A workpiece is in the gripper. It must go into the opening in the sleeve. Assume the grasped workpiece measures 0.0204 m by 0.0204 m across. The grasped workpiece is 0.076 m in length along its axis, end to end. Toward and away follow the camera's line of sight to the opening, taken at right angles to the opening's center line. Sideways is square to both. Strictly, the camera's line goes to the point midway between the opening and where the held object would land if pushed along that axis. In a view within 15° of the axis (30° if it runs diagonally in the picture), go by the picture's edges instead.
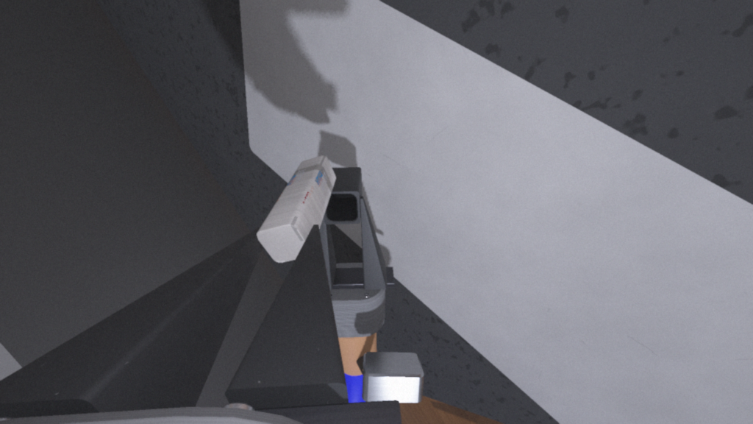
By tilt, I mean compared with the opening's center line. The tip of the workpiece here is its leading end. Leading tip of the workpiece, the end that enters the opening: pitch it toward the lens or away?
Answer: Away

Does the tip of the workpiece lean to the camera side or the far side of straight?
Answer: It leans to the camera side, by 5°.

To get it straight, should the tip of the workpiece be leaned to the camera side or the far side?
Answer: Lean it 5° to the far side.

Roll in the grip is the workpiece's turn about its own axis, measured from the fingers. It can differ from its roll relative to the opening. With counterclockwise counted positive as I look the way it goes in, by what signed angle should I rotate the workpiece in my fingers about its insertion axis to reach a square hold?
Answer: -17°

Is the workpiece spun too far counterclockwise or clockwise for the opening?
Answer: Counterclockwise

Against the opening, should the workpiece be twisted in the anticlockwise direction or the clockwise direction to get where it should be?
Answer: clockwise

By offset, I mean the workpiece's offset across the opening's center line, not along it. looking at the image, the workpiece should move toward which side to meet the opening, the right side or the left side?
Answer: the right side

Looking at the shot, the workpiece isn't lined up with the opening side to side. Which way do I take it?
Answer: Right

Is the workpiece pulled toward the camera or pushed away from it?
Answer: pulled

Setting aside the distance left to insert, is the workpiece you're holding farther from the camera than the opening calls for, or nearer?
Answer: Nearer

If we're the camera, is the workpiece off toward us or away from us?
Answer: toward us
